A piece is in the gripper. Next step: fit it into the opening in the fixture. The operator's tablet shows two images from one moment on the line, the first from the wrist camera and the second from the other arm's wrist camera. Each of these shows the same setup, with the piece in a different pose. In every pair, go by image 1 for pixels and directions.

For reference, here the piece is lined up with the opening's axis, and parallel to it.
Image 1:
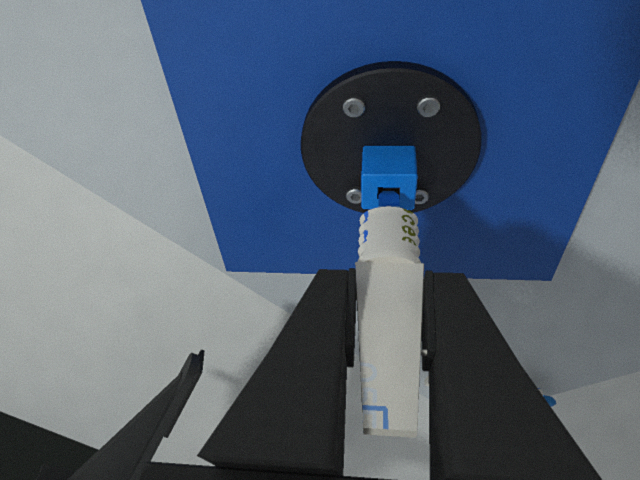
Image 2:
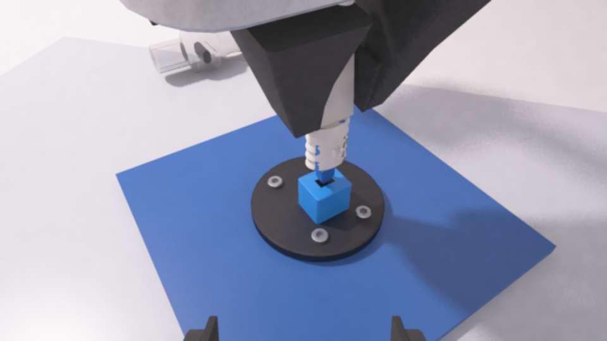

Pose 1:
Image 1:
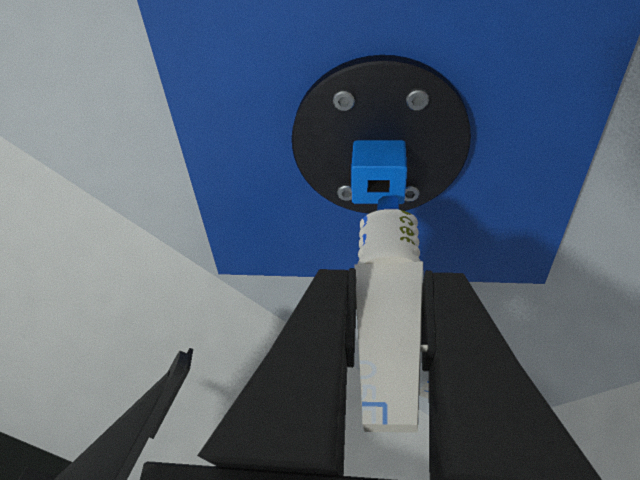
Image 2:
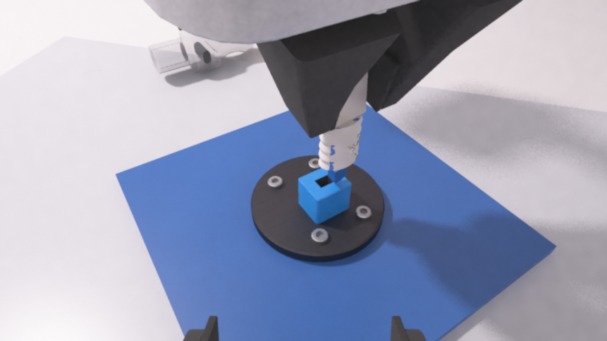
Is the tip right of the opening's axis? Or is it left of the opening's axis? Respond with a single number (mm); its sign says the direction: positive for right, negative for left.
2.8

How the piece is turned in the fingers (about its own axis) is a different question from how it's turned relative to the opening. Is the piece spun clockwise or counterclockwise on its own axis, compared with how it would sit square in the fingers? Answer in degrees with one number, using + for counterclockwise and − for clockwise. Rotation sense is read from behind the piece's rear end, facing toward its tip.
6

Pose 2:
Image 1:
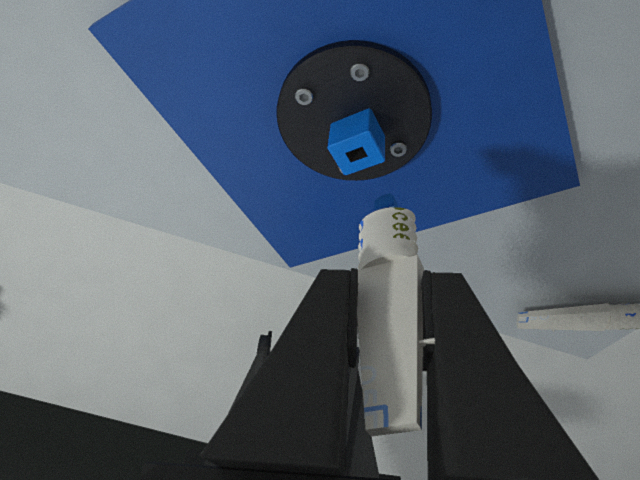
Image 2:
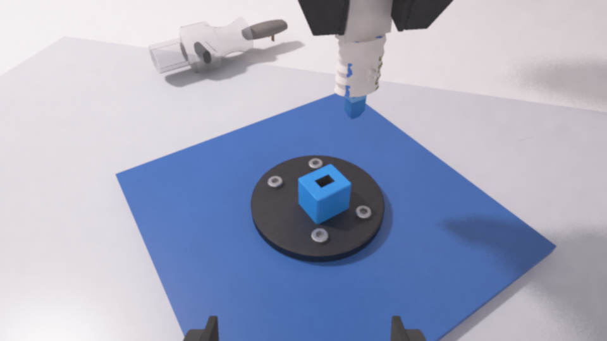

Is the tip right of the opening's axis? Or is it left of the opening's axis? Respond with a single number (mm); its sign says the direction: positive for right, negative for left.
9.6

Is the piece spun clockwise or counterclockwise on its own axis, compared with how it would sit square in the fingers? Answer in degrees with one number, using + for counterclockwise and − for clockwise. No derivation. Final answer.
22

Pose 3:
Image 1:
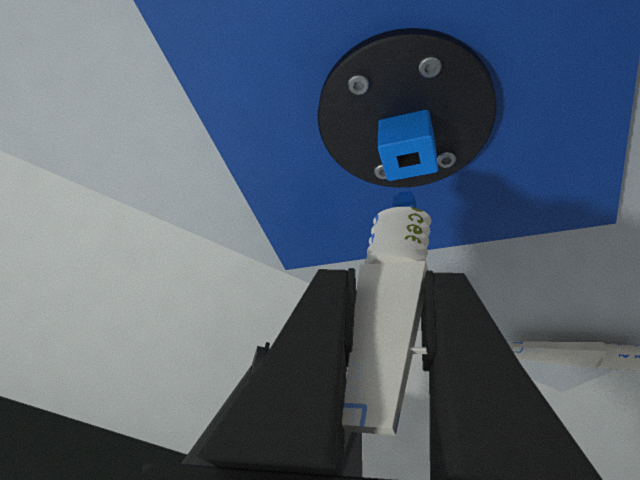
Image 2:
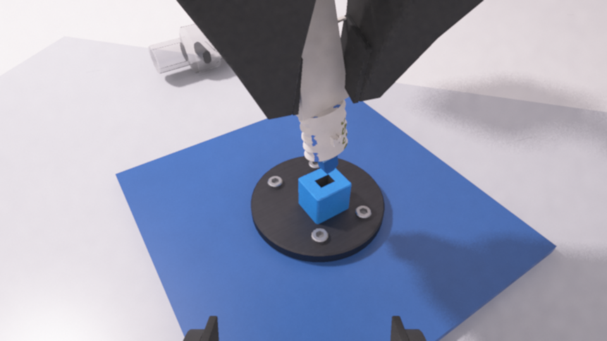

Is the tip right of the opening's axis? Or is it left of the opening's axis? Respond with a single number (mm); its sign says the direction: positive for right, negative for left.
-1.1

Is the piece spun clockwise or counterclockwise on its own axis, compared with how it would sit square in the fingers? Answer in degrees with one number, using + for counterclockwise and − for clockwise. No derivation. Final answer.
16

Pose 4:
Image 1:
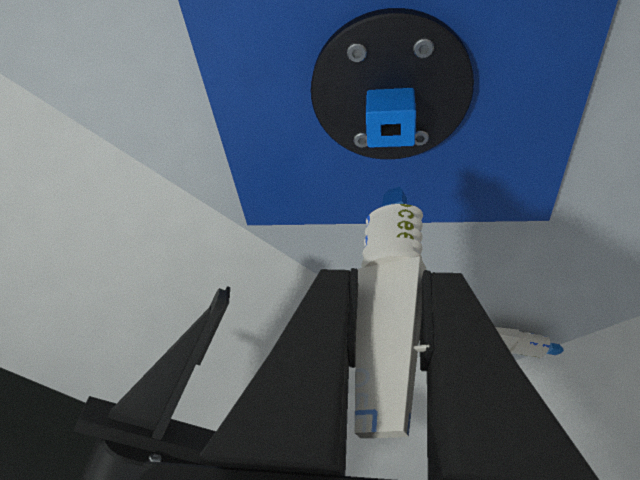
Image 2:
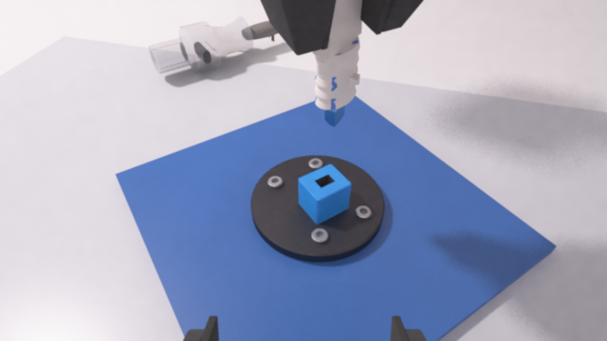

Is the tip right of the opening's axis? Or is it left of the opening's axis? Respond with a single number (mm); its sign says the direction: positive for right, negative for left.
1.1

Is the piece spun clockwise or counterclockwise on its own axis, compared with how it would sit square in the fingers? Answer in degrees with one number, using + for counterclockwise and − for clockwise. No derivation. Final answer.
24
